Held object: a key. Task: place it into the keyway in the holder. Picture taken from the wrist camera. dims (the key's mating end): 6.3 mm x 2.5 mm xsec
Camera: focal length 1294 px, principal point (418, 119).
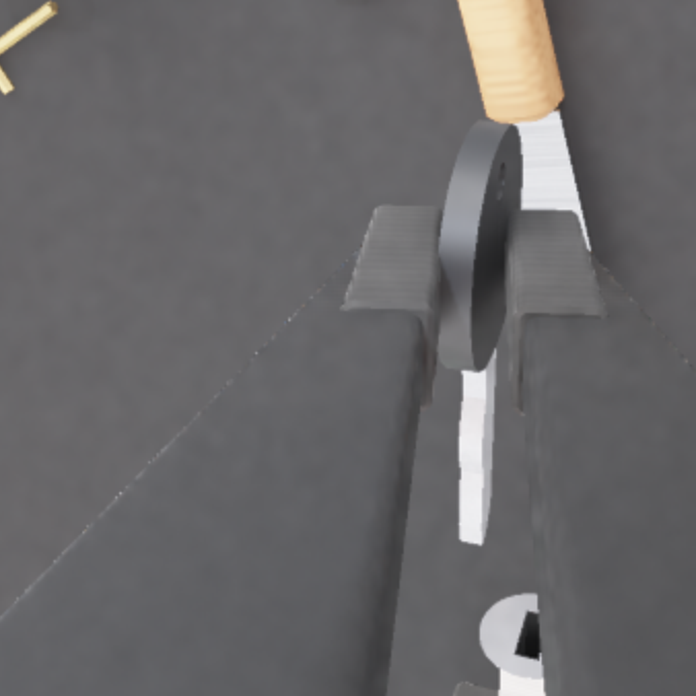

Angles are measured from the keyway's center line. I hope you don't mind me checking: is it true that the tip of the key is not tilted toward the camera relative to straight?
No
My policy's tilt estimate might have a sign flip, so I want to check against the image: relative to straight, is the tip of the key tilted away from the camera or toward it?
The tip is tilted toward the camera.
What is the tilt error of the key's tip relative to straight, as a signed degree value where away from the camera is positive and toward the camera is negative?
-3°
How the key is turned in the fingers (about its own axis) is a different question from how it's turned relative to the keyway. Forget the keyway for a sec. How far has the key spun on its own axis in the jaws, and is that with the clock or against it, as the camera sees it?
12 degrees with the clock
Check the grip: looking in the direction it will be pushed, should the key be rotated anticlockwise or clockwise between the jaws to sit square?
It should be rotated anticlockwise between the jaws.
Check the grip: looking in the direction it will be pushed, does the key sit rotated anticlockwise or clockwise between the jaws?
It sits rotated clockwise between the jaws.
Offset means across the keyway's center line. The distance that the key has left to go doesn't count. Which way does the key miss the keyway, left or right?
left
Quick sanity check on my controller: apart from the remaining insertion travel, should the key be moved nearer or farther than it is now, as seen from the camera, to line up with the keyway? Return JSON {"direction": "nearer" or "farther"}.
{"direction": "nearer"}
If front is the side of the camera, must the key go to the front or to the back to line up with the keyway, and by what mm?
To the front, 4.9 mm.
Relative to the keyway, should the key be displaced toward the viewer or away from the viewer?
Toward the viewer
